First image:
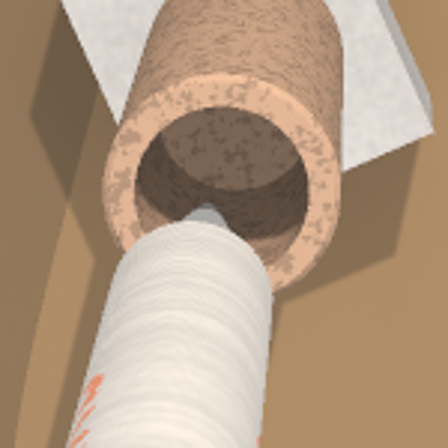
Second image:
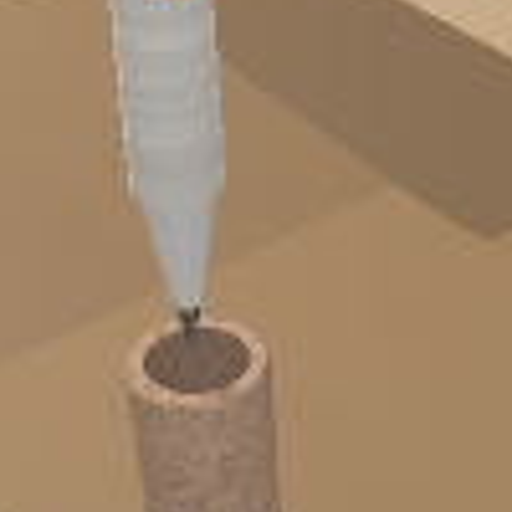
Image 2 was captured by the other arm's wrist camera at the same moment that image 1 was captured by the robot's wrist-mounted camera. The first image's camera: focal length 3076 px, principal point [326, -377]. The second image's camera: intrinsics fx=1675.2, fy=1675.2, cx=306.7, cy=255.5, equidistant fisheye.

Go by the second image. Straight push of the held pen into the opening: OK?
Yes. It's lined up and straight, so guide it straight in.
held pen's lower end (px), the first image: [208, 209]
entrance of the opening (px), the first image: [221, 193]
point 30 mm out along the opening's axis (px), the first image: [195, 341]
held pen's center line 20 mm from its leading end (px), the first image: [189, 310]
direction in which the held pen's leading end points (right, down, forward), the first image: [0.01, -0.08, 1.00]
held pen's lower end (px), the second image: [191, 339]
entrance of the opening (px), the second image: [196, 359]
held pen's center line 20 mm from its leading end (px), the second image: [175, 165]
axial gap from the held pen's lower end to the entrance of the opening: 3.1 mm
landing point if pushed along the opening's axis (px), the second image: [193, 363]
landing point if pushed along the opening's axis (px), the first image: [210, 196]
